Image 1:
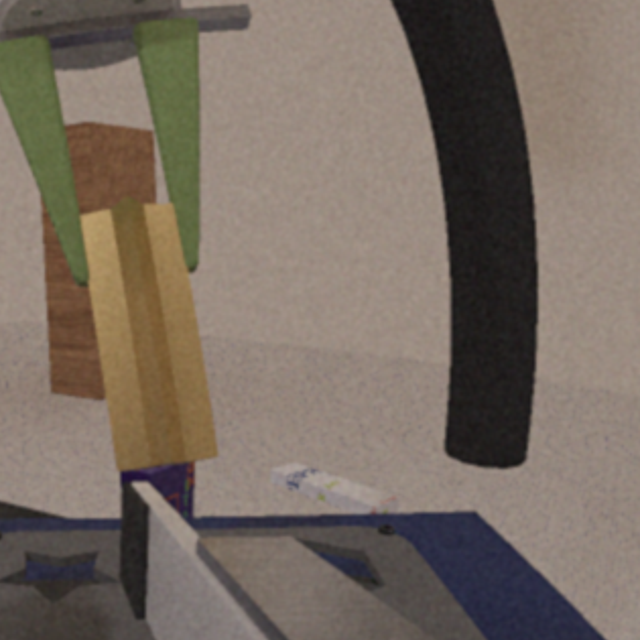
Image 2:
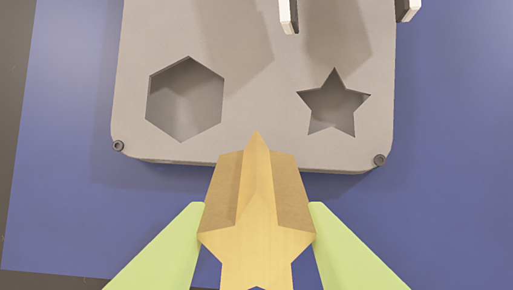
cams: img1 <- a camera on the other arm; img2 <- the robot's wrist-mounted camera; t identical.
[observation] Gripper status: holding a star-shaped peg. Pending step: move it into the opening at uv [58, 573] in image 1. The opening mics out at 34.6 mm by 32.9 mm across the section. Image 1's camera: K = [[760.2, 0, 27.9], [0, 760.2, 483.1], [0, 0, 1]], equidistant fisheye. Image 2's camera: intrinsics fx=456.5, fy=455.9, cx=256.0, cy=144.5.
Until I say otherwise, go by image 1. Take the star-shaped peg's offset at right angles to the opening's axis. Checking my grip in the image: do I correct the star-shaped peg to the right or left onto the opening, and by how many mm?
Left, 31.3 mm

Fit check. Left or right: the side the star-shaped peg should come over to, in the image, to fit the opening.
Left

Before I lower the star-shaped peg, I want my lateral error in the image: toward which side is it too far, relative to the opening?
The right.

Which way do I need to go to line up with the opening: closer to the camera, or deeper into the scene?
Closer to the camera.

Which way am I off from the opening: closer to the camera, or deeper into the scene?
Deeper into the scene.

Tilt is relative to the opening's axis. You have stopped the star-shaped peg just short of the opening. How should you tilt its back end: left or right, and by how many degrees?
Right, 7°

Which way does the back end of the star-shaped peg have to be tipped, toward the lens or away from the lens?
Toward the lens

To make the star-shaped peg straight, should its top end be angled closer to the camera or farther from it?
It should be angled closer to the camera.
